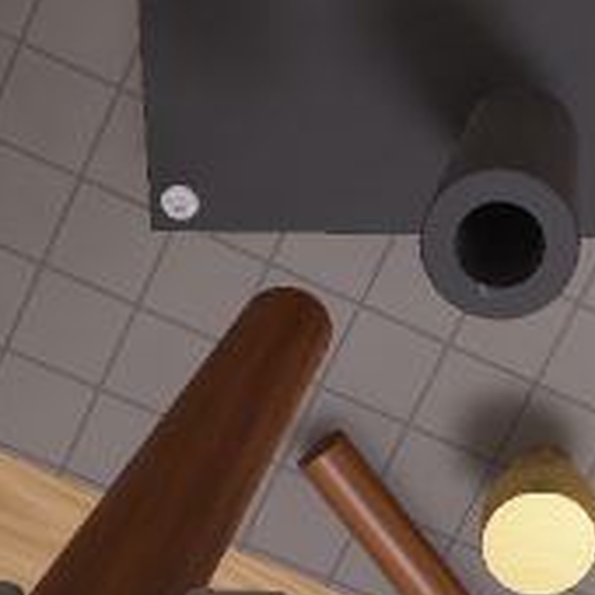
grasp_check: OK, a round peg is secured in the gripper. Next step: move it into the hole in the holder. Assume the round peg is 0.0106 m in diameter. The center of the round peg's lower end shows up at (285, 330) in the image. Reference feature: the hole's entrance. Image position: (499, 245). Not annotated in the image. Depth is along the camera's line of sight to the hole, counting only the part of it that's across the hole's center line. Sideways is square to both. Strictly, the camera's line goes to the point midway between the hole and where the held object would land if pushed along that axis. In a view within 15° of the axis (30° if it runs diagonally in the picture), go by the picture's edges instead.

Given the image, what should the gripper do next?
Move the round peg 18.8 mm to the right and 16.9 mm toward the viewer. Then push it straight in.
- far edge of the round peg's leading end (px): (268, 369)
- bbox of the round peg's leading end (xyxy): [239, 286, 332, 372]
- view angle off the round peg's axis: 24°
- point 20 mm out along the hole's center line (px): (488, 298)
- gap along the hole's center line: 8.3 mm
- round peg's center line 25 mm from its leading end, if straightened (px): (226, 421)
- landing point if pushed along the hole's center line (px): (301, 306)
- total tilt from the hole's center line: 1°
